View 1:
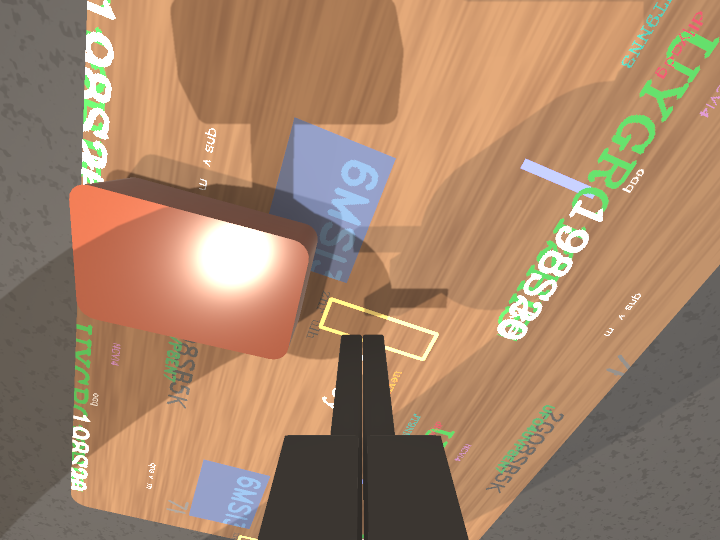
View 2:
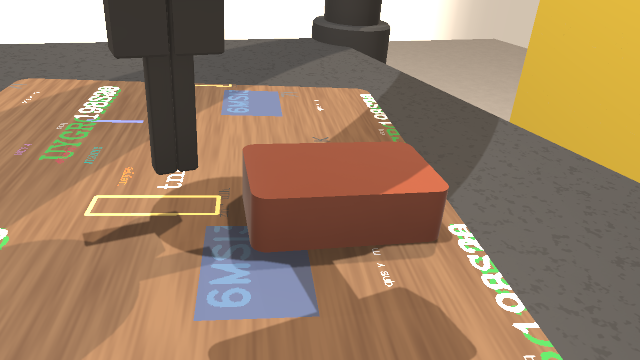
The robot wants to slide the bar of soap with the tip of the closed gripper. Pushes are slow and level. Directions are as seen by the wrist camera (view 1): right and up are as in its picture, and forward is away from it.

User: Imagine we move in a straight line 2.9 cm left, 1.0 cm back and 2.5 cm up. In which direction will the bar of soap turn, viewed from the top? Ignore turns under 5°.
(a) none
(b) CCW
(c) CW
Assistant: b

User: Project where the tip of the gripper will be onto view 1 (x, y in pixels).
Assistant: (283, 281)

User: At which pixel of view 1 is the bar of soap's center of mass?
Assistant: (204, 269)

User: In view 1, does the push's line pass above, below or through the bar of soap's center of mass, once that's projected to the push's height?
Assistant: Above it

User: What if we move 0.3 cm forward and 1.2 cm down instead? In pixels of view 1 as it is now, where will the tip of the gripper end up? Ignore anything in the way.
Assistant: (362, 369)

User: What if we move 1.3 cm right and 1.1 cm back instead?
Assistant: (398, 349)

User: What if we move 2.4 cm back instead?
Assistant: (363, 360)
